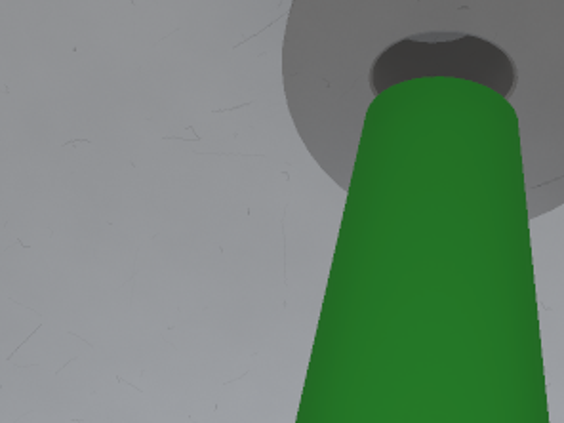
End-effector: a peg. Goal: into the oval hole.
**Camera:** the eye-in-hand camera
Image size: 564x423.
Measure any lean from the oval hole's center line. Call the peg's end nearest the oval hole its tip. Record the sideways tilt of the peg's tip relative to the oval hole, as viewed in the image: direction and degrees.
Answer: Right, 5°
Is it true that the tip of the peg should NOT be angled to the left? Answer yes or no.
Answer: no
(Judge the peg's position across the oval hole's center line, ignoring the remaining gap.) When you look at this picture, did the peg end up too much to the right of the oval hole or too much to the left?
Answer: left
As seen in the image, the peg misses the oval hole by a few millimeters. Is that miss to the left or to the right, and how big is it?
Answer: To the left, 1.7 mm
